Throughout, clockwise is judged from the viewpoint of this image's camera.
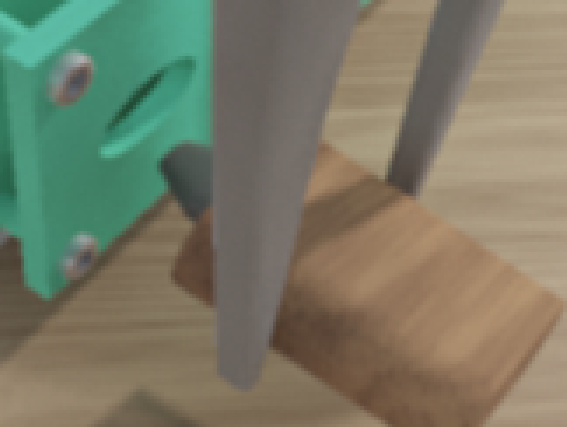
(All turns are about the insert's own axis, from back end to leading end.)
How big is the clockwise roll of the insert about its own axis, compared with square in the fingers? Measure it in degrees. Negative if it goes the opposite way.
23
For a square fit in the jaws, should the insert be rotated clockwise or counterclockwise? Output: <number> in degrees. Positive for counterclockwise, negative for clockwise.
23
